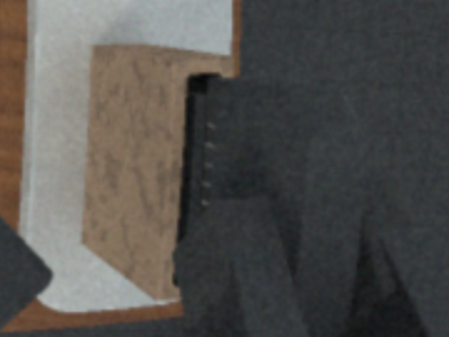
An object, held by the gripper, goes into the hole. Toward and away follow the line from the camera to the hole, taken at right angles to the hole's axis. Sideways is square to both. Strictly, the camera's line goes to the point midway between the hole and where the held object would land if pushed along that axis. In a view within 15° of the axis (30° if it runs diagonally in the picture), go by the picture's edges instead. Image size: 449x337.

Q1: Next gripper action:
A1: It's lined up and straight, so slide it straight in.
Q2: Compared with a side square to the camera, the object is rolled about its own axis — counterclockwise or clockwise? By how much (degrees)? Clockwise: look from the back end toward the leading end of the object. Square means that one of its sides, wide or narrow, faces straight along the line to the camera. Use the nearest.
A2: Counterclockwise, 24°
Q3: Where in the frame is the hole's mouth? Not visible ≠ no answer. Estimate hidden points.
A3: [198, 181]
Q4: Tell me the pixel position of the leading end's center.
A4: [219, 189]
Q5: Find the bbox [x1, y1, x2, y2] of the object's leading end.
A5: [190, 76, 243, 299]
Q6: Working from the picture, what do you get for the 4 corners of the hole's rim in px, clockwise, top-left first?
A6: [186, 73], [222, 71], [207, 283], [171, 287]
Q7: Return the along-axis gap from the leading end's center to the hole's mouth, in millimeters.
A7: 6.9 mm
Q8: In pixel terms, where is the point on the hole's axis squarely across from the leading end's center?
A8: [219, 189]
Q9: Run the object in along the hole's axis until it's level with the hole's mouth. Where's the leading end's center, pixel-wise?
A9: [198, 180]
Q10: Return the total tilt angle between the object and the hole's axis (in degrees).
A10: 0°
